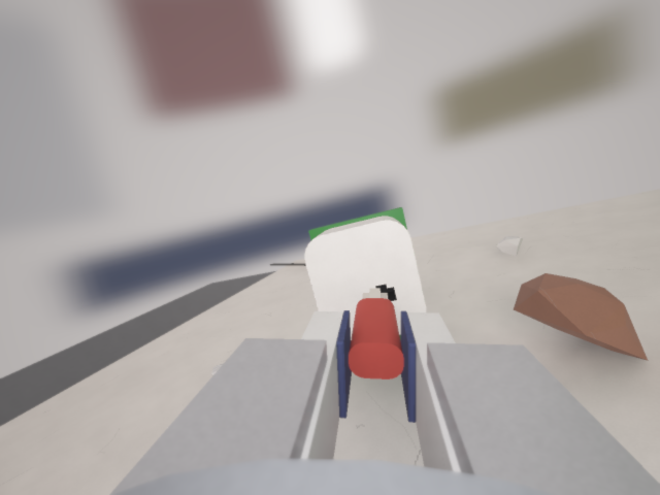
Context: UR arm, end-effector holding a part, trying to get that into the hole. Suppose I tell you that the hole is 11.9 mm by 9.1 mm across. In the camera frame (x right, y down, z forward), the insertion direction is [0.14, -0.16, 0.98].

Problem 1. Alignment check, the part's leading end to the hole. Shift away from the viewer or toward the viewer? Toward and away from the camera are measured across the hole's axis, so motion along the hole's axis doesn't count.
toward
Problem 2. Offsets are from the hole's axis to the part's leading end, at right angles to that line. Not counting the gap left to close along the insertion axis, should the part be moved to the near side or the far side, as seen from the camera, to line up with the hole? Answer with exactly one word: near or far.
near
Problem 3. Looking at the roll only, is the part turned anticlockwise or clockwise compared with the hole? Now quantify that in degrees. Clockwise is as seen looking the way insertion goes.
12° clockwise
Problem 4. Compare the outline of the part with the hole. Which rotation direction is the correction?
Counterclockwise
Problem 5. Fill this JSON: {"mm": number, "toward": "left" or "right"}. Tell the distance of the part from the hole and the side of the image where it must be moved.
{"mm": 4.1, "toward": "right"}
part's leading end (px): (375, 299)
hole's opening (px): (383, 295)
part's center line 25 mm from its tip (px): (375, 319)
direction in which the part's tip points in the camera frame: [0.14, -0.16, 0.98]
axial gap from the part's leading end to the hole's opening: 1.3 mm
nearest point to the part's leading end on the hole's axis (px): (383, 296)
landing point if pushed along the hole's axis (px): (375, 298)
